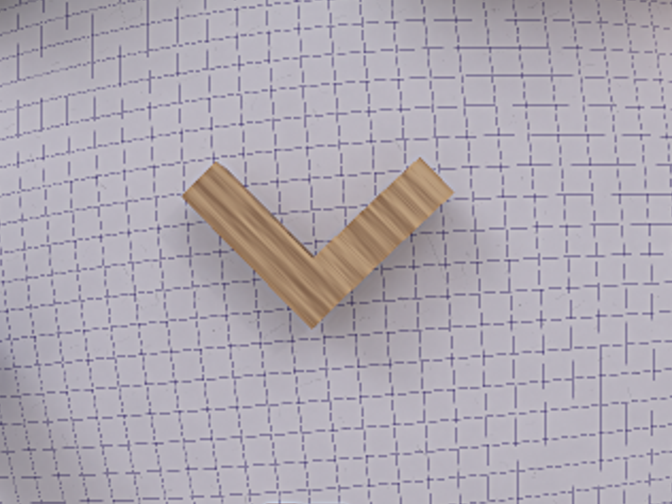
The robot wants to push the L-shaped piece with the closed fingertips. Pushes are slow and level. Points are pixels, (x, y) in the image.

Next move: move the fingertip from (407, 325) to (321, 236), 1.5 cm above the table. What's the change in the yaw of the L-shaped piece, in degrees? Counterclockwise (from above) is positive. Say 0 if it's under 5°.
0
